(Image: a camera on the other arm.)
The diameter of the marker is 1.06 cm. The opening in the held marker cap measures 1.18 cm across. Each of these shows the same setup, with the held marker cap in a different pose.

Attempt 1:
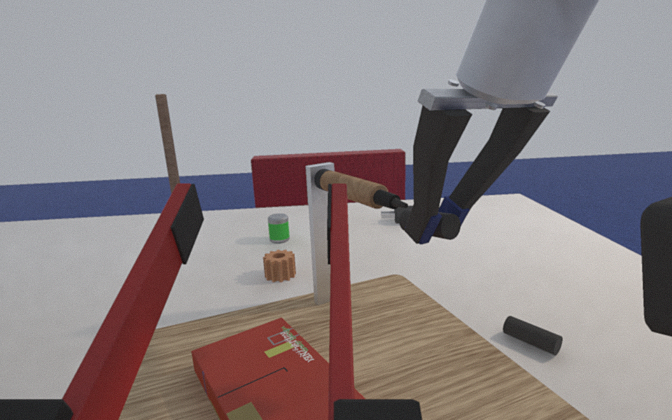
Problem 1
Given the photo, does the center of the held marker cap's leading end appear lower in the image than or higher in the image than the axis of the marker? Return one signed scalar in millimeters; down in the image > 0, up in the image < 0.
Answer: 8.0
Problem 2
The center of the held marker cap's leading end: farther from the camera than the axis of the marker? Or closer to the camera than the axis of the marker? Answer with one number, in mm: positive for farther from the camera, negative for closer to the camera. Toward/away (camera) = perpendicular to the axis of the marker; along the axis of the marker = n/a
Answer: 4.2
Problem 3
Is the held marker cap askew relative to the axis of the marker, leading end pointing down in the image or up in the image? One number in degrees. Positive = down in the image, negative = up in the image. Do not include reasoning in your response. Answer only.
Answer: 7
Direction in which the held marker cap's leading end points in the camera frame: [-0.48, -0.08, 0.87]

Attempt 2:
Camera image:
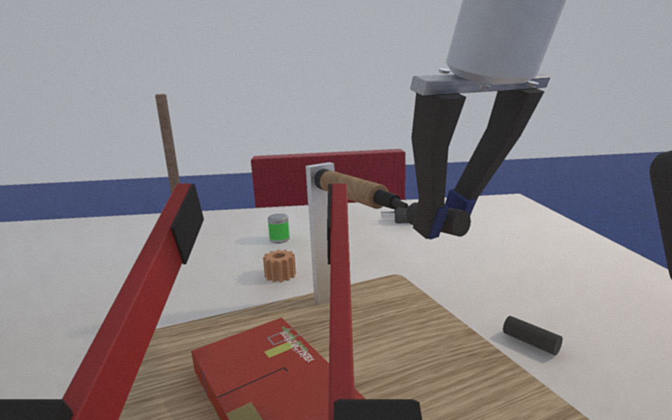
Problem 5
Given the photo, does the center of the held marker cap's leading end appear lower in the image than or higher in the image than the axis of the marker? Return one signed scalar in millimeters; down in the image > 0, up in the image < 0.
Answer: 2.9
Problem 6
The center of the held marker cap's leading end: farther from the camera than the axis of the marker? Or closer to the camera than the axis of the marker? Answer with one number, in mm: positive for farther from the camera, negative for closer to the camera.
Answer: 3.1
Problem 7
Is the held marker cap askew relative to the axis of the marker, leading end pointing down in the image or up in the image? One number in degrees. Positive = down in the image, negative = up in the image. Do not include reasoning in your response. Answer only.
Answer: 5
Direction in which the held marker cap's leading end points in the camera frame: [-0.51, -0.14, 0.85]

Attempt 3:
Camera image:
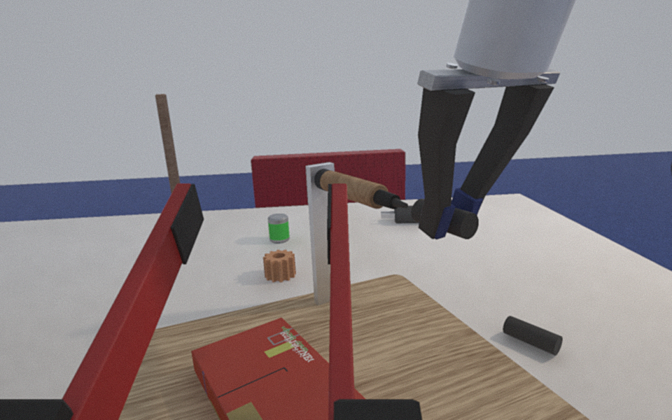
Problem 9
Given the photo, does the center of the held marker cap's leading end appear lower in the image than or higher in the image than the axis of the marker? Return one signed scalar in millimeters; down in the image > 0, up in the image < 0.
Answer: 0.0
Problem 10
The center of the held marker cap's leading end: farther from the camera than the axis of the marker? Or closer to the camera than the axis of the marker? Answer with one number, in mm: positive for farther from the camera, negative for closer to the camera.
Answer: 0.0
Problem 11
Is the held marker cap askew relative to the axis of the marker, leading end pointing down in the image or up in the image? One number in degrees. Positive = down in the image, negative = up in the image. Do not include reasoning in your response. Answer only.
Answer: 0
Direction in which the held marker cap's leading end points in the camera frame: [-0.54, -0.23, 0.81]

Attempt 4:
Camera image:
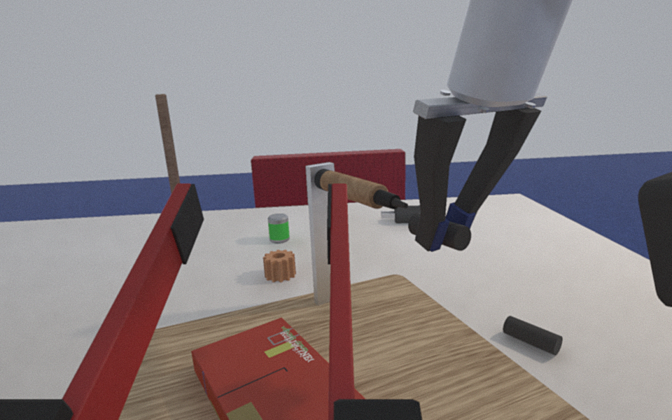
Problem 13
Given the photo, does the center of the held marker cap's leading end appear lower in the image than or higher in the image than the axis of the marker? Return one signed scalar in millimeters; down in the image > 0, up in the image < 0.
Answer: 8.4
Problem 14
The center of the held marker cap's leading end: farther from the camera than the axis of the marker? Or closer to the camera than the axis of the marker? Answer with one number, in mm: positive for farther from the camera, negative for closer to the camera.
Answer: 10.8
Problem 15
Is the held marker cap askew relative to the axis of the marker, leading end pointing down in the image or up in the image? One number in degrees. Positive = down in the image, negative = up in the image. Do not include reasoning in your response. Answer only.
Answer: 2
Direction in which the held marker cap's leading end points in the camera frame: [-0.54, -0.20, 0.82]

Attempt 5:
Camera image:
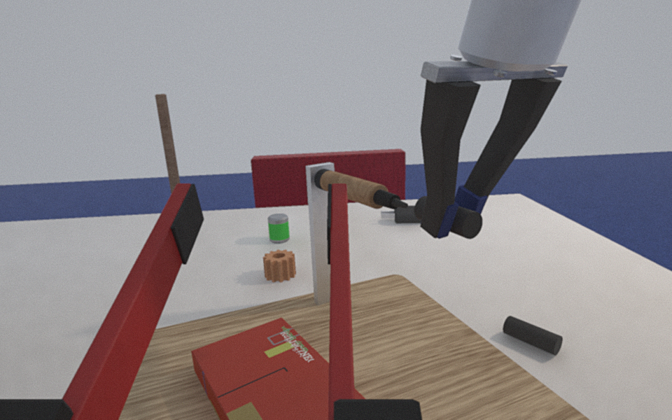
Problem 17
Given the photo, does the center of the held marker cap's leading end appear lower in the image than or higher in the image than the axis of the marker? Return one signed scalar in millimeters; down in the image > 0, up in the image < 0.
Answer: -1.9
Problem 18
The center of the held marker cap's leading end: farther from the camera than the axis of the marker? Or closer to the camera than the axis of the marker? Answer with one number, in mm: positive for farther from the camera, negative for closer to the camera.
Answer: -3.4
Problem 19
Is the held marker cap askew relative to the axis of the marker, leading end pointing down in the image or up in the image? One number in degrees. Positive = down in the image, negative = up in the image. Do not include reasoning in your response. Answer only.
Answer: -2
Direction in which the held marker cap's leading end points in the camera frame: [-0.49, -0.25, 0.83]
